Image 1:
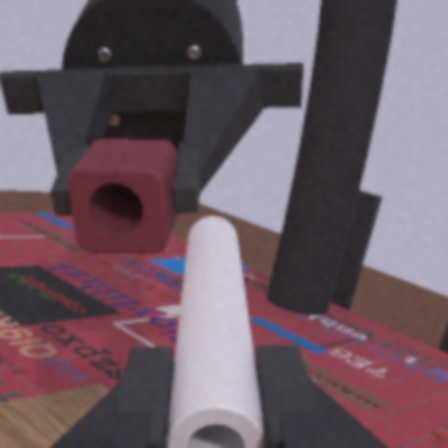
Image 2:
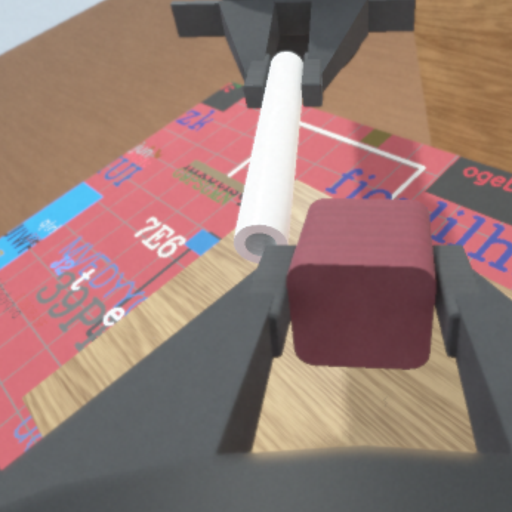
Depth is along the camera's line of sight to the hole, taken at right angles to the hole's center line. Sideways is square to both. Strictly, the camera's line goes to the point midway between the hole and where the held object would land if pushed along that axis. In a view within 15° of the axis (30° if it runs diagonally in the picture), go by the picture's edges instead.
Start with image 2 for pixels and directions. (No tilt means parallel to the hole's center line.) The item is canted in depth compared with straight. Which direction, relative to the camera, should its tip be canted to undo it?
Toward the camera
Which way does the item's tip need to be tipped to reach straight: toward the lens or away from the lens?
Toward the lens, by 8°.
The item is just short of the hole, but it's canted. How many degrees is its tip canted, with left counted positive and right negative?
-9°
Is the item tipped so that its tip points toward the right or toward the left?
Its tip points toward the right.
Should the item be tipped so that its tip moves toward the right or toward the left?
Its tip should move toward the left.
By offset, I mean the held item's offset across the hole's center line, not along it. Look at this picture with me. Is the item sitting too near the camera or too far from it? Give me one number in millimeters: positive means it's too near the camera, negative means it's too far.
-13.9 mm
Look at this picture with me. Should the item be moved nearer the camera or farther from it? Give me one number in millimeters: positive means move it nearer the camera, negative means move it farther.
+13.9 mm
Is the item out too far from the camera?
Yes
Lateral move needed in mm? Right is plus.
25.3 mm
